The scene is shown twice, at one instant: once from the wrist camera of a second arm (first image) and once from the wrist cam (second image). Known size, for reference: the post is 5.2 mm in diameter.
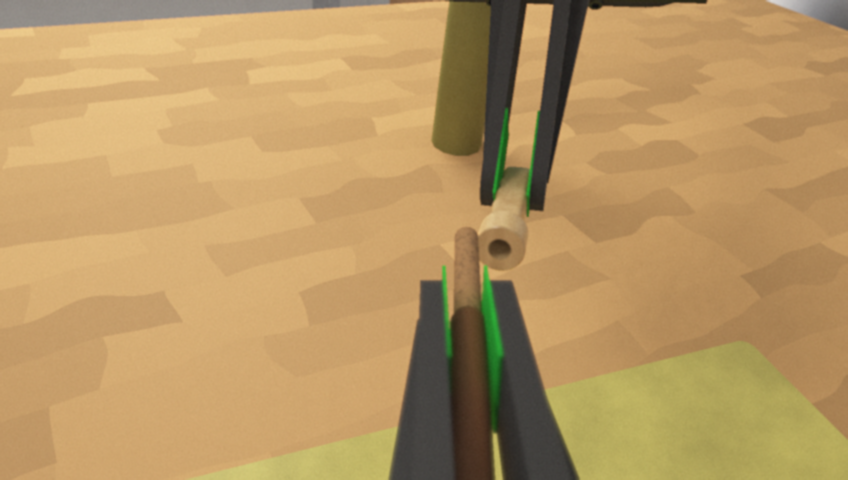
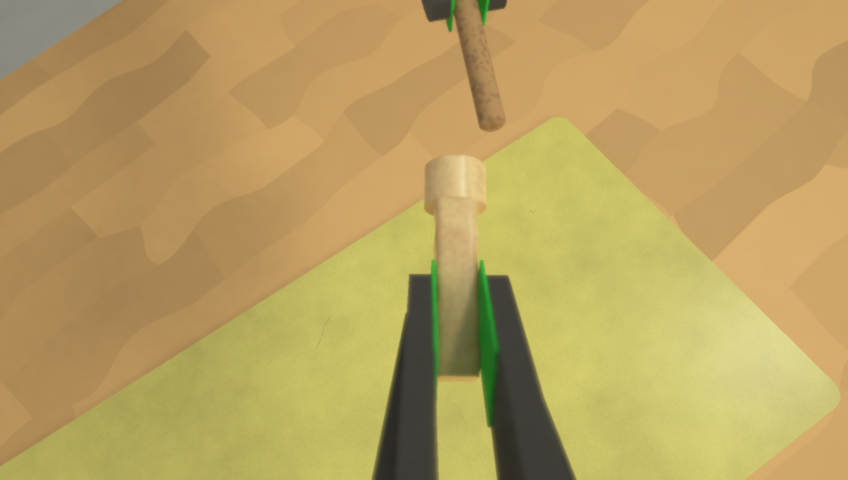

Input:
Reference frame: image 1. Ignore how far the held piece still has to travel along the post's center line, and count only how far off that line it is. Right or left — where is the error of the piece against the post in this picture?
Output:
Right
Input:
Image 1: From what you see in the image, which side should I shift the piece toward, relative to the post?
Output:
The left
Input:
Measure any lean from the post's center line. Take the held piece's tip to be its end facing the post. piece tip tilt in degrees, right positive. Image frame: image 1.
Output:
-10
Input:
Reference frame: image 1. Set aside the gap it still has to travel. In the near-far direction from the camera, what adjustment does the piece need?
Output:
Move it nearer the camera.
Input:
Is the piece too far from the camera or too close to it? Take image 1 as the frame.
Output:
Too far from the camera, by 6.6 mm.
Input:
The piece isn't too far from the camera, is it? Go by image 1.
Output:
Yes, it is.
